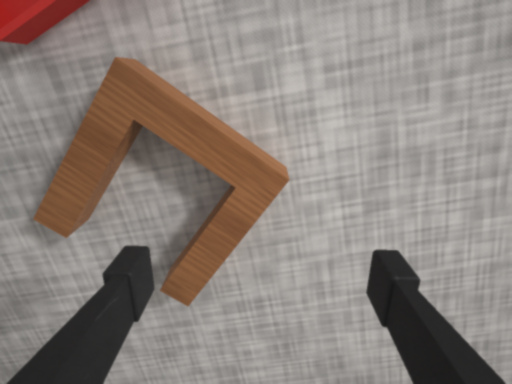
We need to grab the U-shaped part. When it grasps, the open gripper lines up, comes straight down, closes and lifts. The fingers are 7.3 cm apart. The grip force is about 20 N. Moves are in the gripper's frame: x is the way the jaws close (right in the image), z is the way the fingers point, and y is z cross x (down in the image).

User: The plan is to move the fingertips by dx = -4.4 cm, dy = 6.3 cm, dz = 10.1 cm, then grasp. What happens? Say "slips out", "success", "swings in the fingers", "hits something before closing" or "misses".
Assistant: success

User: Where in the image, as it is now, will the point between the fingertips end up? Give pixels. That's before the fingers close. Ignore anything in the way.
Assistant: [199, 260]

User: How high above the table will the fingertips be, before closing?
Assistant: 1.3 cm

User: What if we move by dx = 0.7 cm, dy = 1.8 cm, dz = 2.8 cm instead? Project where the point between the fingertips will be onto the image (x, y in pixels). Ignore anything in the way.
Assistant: [276, 268]

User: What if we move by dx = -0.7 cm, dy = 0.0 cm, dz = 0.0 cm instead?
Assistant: [239, 270]

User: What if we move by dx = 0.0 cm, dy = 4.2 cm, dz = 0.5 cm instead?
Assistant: [259, 350]

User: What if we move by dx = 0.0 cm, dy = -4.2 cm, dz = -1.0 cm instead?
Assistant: [261, 157]

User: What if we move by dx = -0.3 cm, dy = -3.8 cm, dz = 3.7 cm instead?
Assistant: [255, 136]

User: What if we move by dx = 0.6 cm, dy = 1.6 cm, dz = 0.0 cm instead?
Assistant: [276, 308]

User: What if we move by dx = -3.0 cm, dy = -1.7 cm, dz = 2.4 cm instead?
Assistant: [184, 197]
